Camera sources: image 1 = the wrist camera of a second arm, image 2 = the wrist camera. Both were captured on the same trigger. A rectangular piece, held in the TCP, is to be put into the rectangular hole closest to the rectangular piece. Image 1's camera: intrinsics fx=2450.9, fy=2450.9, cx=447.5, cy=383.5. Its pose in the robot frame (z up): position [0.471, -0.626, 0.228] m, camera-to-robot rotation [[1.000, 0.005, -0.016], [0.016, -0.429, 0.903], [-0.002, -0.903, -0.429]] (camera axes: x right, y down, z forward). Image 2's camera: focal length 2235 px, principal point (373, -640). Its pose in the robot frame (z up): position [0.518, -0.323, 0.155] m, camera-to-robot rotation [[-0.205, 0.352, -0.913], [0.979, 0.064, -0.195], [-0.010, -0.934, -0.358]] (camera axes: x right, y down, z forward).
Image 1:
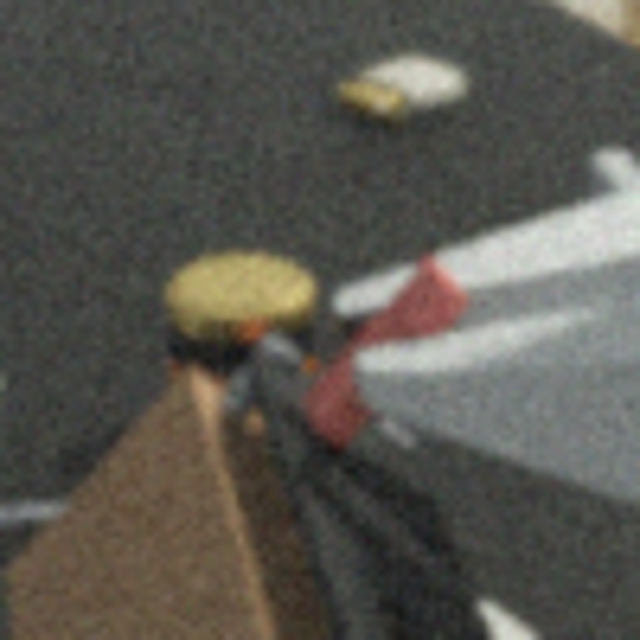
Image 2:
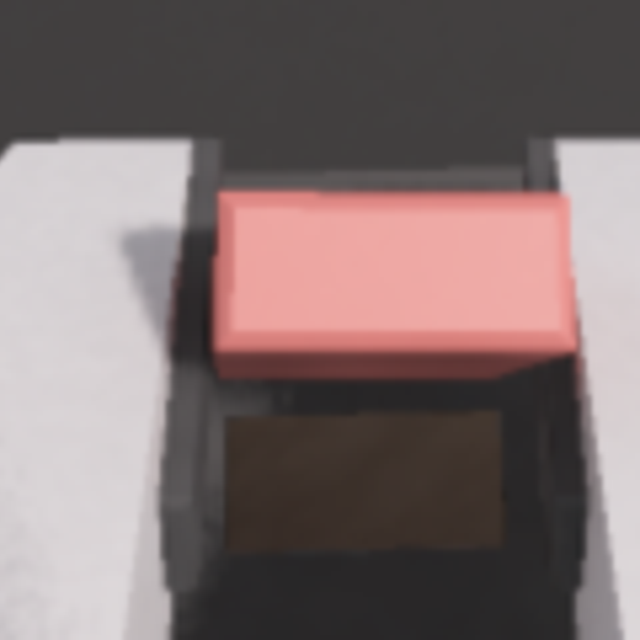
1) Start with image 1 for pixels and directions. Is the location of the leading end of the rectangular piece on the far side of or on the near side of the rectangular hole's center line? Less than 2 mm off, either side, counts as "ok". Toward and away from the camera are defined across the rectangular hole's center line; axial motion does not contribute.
near side
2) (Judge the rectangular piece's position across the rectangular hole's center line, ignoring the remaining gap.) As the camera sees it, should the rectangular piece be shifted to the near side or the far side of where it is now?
the far side
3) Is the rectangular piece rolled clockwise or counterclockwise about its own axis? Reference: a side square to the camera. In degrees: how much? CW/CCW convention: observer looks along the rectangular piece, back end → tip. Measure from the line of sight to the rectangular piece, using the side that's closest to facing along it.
Hard to tell from this view: probably between 10° counterclockwise and 46° counterclockwise. A closer look or another angle would help.
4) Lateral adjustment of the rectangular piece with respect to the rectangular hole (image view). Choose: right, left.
Right
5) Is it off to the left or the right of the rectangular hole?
left
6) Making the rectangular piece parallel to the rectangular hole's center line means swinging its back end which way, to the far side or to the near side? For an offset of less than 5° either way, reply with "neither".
neither
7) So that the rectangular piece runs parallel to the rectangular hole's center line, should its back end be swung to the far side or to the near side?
near side
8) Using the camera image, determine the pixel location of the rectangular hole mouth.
(341, 463)
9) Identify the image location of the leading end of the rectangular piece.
(321, 426)
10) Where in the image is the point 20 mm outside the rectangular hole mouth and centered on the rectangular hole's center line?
(441, 353)
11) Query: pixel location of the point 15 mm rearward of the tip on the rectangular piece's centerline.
(395, 340)
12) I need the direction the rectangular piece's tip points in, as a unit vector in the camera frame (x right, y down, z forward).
[-0.65, 0.75, 0.14]
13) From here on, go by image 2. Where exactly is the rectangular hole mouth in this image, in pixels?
(364, 481)
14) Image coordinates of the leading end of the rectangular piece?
(354, 318)
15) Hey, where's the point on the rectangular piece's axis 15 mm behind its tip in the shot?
(375, 293)
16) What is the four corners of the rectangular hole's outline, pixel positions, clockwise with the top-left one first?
(223, 416), (501, 410), (507, 547), (222, 554)
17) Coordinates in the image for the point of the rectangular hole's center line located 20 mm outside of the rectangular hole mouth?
(365, 486)
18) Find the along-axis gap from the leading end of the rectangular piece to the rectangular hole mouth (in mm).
3
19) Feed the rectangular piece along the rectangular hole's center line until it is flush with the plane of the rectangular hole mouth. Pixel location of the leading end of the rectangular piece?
(354, 322)
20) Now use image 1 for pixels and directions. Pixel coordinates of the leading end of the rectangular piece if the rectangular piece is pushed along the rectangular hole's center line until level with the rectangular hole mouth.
(308, 439)
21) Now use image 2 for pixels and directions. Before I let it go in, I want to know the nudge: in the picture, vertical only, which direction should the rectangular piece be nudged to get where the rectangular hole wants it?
Down
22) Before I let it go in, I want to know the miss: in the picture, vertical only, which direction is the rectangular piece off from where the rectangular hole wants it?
Up
